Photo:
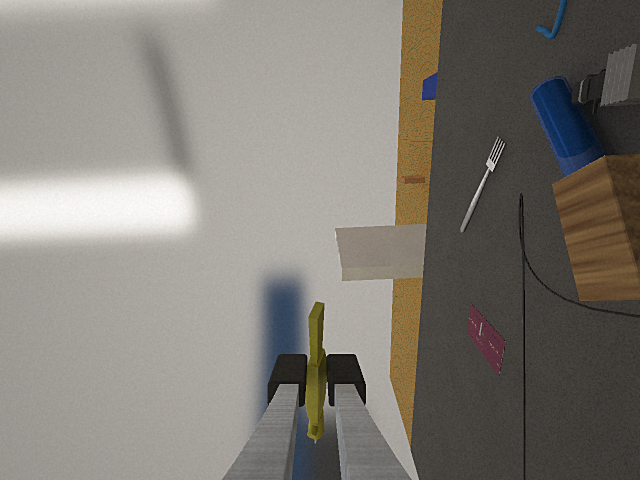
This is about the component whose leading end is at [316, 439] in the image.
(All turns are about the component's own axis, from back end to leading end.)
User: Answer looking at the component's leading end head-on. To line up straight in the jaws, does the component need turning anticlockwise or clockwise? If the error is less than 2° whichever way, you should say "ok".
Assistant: clockwise

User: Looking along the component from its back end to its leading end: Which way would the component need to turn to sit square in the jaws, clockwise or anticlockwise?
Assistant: anticlockwise

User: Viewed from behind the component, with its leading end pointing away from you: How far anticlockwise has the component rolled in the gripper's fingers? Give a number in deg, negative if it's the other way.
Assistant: -18

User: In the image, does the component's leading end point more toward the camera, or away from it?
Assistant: away
